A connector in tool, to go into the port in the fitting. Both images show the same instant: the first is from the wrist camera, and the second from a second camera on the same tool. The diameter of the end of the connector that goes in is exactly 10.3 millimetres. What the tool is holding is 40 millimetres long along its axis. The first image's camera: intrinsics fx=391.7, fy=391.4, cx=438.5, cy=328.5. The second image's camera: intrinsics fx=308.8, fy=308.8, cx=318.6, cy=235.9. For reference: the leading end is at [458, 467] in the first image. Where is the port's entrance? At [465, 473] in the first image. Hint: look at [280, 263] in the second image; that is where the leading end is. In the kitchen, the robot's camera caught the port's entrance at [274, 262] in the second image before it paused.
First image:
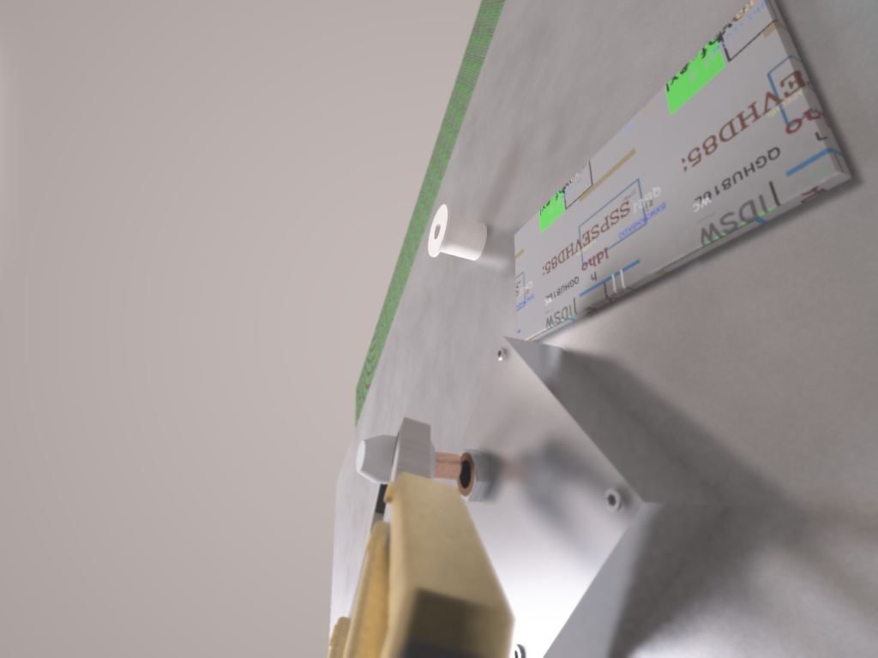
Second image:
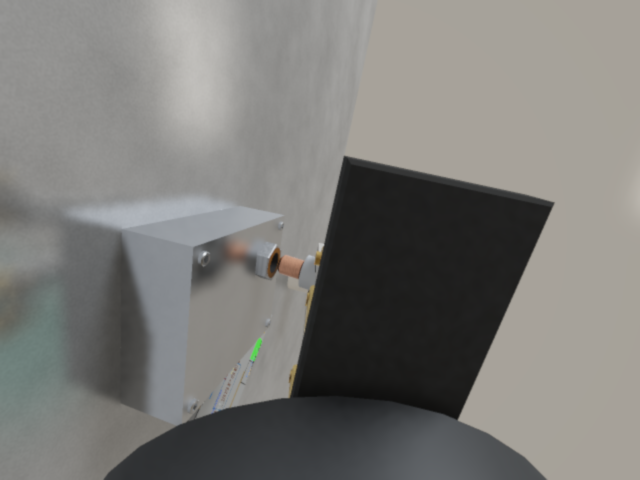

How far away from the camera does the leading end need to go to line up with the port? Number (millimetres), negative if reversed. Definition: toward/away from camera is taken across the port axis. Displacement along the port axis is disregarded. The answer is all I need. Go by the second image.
-2.8

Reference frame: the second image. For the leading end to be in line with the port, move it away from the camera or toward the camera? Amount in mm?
toward, 2.8 mm

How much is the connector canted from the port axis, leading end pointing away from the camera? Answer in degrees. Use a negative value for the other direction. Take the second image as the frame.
-1
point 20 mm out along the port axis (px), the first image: [417, 471]
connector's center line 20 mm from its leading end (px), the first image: [412, 462]
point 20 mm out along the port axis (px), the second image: [310, 271]
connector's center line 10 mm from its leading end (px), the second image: [297, 268]
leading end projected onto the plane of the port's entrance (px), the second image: [276, 262]
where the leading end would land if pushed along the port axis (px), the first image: [463, 467]

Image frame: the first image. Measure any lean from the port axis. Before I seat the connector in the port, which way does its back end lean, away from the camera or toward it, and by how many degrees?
Toward the camera, by 3 degrees.
